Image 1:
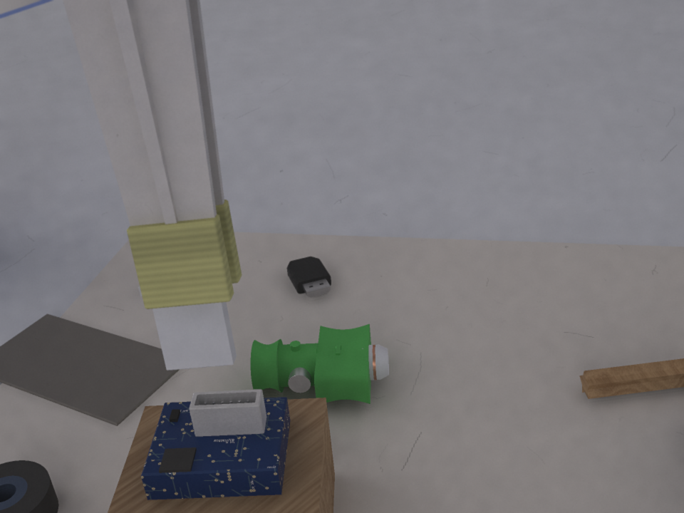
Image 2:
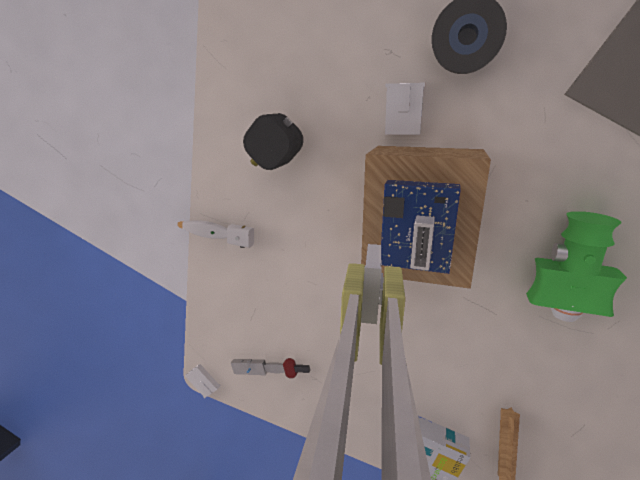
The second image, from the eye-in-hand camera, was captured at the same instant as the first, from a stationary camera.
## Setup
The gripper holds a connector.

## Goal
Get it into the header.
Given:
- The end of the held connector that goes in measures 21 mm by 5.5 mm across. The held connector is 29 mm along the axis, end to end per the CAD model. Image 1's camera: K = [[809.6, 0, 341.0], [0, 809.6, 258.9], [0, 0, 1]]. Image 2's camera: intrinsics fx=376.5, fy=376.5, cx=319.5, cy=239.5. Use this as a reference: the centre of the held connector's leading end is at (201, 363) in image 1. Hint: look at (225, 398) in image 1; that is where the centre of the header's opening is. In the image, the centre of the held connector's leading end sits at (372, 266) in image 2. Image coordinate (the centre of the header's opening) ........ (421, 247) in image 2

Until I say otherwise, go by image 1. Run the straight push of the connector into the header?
Not yet. Tilt the connector's rear end 9.2° nearer to the camera, pivoting on its leading end. Shift the connector 5.3 mm to the right and 18.4 mm further from the camera. Then slide it straight in.
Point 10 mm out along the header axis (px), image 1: (221, 375)
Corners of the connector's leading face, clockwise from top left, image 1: (171, 362), (236, 356), (233, 365), (166, 370)
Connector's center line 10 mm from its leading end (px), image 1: (195, 334)
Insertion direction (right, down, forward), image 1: [0.08, 0.86, 0.50]
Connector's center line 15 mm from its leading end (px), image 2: (371, 280)
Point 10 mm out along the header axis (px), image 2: (420, 254)
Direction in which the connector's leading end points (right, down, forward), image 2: [0.15, -0.31, 0.94]
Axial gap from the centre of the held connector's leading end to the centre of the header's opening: 30.1 mm
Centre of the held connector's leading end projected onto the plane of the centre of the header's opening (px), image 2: (383, 243)
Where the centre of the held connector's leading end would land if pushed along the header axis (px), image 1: (217, 436)
